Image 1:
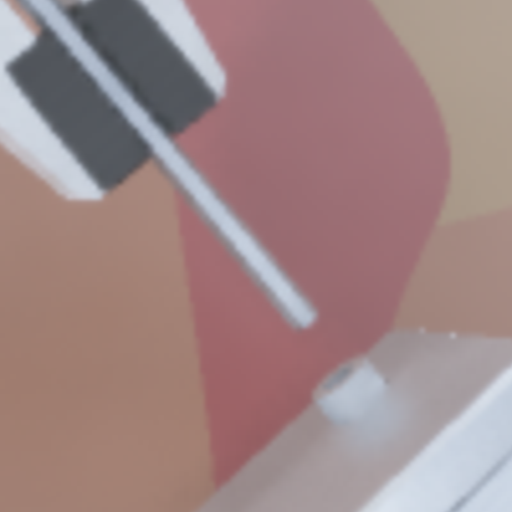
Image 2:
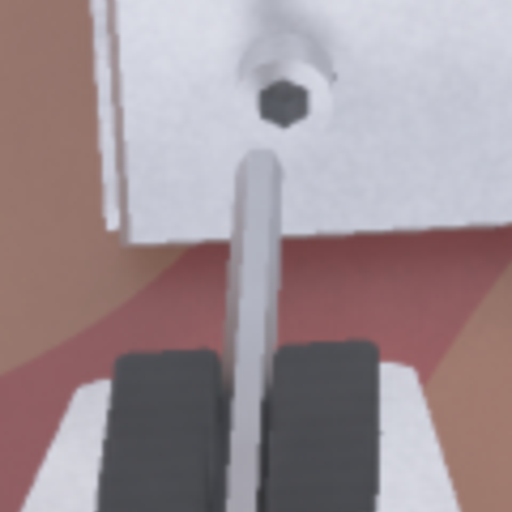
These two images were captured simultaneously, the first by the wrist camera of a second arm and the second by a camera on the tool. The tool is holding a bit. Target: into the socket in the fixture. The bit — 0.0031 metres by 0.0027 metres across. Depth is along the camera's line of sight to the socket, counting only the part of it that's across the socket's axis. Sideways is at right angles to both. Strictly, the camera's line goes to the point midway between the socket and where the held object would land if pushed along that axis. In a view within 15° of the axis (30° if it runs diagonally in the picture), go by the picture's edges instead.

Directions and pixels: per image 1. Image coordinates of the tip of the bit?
[307, 322]
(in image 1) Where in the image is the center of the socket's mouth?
[338, 377]
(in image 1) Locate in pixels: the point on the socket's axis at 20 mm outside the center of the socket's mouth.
[213, 229]
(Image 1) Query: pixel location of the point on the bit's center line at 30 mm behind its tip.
[114, 92]
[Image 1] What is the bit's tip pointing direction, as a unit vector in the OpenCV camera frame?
[0.55, 0.75, 0.38]
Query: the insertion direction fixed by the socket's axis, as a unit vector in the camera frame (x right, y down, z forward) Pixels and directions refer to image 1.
[0.55, 0.75, 0.38]
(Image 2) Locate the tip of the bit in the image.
[259, 165]
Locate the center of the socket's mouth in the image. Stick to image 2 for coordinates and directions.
[284, 103]
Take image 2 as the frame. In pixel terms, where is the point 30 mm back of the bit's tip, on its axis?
[243, 452]
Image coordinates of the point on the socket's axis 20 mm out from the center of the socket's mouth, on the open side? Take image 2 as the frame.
[277, 269]
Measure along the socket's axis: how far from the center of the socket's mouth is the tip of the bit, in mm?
6 mm
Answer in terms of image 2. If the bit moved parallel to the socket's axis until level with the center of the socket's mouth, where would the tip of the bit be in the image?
[262, 117]
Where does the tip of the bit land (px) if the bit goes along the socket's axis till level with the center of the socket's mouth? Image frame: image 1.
[345, 367]
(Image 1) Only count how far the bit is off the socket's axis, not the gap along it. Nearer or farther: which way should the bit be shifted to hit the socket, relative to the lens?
Nearer
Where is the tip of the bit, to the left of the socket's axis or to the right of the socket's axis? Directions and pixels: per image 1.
right
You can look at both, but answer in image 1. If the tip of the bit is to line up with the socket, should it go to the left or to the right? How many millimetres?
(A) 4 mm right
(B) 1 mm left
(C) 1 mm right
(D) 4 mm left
B
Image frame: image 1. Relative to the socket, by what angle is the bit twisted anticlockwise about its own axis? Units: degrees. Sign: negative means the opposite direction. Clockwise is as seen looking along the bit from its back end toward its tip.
23
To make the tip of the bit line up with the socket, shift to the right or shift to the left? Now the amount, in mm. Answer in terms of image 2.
right, 1 mm
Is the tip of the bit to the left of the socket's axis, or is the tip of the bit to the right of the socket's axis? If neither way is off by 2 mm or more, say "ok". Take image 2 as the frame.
ok
